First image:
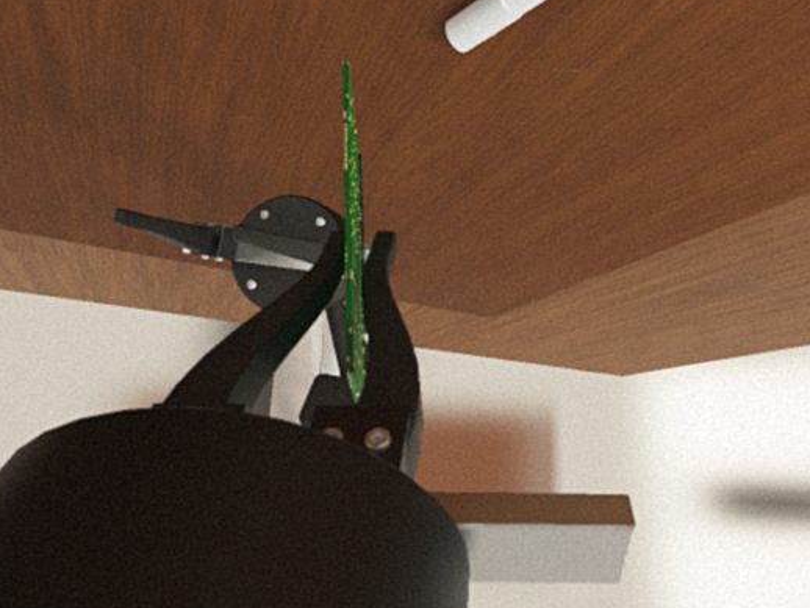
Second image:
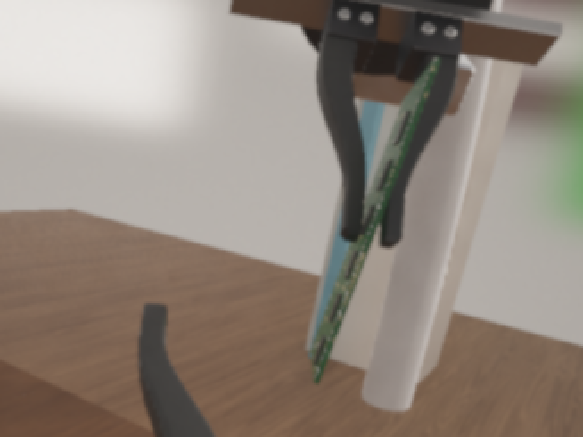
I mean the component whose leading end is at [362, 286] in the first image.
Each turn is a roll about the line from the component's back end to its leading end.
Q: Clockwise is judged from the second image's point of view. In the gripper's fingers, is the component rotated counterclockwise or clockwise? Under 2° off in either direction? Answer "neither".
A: clockwise
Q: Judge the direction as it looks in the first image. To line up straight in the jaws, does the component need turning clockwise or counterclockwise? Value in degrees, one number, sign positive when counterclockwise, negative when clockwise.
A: -8.1
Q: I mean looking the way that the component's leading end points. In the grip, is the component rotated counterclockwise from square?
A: yes
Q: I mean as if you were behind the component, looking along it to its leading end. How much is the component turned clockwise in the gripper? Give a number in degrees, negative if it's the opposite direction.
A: -8.1
